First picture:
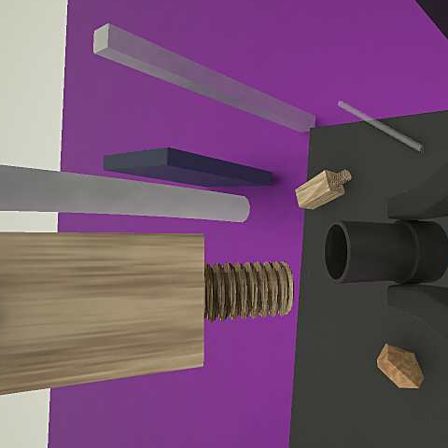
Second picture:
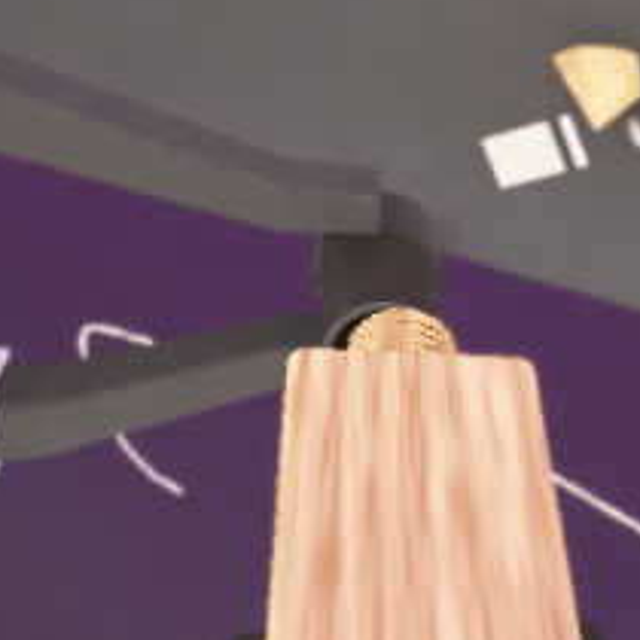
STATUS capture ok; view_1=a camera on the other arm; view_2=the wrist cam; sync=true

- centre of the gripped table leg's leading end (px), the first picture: (285, 288)
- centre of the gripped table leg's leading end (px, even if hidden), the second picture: (400, 352)
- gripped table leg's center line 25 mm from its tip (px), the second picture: (404, 462)
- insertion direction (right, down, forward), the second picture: [-0.04, -0.48, 0.88]
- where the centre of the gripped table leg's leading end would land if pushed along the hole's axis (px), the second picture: (395, 299)
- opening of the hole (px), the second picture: (383, 355)

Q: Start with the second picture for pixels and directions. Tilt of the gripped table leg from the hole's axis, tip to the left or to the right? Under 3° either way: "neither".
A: neither

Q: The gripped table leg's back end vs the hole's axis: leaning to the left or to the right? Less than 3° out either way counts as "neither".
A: neither
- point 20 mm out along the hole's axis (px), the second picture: (388, 433)

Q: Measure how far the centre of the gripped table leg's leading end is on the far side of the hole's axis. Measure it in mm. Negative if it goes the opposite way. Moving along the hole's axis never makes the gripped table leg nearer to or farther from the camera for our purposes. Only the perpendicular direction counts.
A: -10.4

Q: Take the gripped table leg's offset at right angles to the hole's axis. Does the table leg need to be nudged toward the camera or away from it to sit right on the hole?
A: Away from it
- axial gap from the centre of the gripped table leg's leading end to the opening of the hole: 14.8 mm

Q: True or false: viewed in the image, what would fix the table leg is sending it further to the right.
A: False
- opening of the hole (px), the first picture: (335, 251)
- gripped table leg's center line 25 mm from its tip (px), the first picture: (185, 293)
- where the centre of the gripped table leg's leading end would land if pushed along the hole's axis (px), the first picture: (333, 285)
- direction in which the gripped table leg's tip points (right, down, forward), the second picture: [-0.02, -0.47, 0.88]
